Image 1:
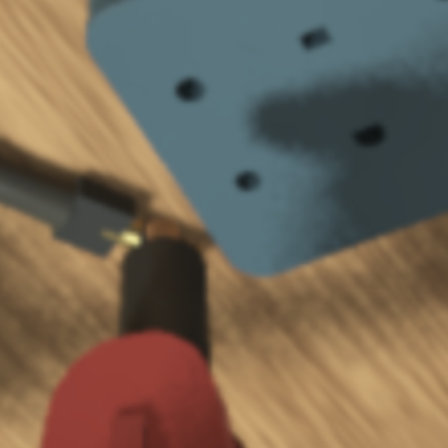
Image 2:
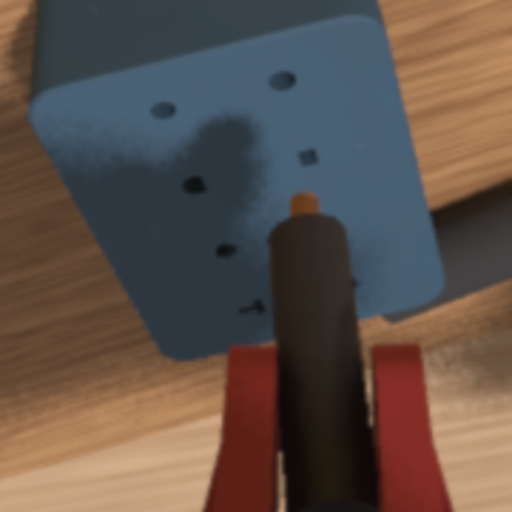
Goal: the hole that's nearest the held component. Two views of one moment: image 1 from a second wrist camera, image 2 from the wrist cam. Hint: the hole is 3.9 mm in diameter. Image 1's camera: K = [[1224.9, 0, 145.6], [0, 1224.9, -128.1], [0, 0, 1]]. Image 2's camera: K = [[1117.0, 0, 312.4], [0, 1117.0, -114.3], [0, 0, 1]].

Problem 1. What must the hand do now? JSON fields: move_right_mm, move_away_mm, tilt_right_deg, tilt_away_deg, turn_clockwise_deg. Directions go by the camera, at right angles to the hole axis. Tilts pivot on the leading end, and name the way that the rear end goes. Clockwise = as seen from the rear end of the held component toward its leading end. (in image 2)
{"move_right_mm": -0.3, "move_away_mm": 3.7, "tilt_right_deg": 3, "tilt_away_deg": 1, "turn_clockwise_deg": 0}
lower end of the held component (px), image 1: (163, 228)
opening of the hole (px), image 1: (190, 90)
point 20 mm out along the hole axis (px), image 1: (194, 202)
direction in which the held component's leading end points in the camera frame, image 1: [0.00, -0.52, 0.85]
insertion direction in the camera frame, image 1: [0.01, -0.47, 0.88]
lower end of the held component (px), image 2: (304, 200)
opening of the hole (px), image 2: (282, 81)
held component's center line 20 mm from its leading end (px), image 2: (318, 356)
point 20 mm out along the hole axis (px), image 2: (301, 200)
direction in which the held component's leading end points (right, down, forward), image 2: [-0.08, -0.60, 0.80]
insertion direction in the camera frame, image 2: [-0.14, -0.60, 0.79]
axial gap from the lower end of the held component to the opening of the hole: 22.9 mm
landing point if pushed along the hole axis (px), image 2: (282, 62)
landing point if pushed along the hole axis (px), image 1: (161, 96)
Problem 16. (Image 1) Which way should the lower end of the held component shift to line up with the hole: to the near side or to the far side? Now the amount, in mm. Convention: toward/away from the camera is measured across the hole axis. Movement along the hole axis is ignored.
0.9 mm to the near side
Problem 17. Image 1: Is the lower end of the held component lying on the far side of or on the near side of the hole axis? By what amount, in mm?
0.9 mm to the far side
